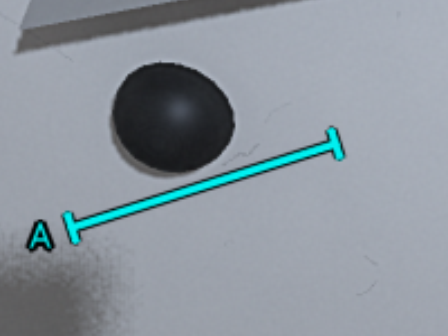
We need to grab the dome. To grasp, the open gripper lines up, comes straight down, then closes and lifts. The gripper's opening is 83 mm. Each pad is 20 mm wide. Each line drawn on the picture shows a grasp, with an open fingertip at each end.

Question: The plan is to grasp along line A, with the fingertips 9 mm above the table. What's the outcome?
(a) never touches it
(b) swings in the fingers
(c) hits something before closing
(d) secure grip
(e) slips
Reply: e
